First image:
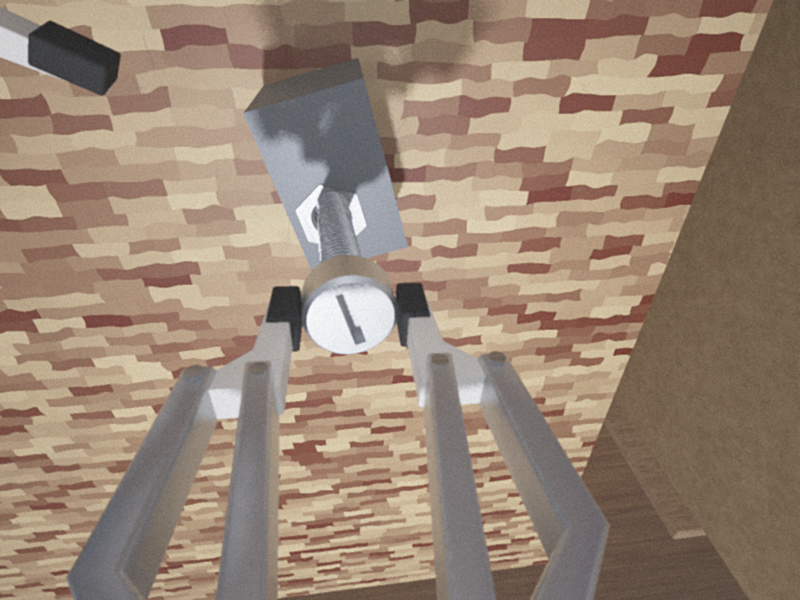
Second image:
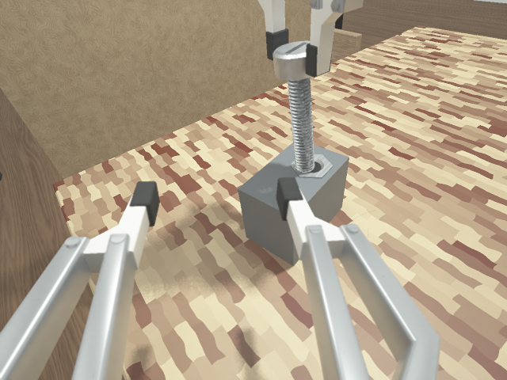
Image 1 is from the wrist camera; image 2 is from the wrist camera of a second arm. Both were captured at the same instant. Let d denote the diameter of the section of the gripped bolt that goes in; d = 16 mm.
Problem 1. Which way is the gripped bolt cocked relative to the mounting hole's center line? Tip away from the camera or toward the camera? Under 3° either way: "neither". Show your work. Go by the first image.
If it were straight, the gripped bolt would be seen about 24° from end-on
It's seen about 22° from end-on
Its tail end leans 24 - 22 = 2° toward the camera, so its tip points away from the camera
So: neither
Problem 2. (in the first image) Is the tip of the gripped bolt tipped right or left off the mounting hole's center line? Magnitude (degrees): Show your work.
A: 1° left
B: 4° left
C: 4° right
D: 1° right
Tip at (332,206)
50 mm back along its center line: (340,254)
If it were straight, that would be at (330,259)
The difference has a component of 9.8 px right
At about 2.57 px/mm, that's 9.8 / 2.57 = 3.8 mm
Its tail end leans asin(3.8 / 50) = 4° that way, so its tip points left
So: B
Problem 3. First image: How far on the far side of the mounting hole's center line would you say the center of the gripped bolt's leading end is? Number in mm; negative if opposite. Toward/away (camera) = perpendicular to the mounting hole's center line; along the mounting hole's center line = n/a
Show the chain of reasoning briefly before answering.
The first image: tip at (332,206), mounting hole at (331,218)
The second image: tip at (305,167), mounting hole at (311,165)
Let g be the gap along the axis, d the offset away from the first image's camera, and s the offset to the right in the first image
s ≈ -0.1 mm
In the first image it looks -5.5 mm out along the axis: 0.43 g + 0.9 d = -5.5
In the second image it looks -2.0 mm out along the axis: 0.79 g + 0.39 d + 0.48 s = -2.0
Solving: g = 0.7 mm, d = -6.5 mm
So: -6.5
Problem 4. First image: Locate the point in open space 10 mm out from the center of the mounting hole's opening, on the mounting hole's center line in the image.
(331,227)
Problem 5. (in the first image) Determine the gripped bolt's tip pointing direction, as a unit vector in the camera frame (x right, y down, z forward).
[-0.19, -0.55, 0.81]
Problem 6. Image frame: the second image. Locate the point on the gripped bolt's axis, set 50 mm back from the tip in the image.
(301,111)
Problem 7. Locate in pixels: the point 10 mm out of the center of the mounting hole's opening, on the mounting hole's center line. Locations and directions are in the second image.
(311,155)
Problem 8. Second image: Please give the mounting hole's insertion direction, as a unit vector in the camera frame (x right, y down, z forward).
[0.10, 0.73, 0.67]
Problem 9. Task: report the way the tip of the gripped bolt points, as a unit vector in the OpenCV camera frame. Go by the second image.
[0.17, 0.76, 0.63]
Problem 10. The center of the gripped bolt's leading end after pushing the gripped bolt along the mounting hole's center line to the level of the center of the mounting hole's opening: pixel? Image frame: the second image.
(305,168)
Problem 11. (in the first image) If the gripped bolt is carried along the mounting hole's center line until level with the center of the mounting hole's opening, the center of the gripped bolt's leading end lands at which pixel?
(332,205)
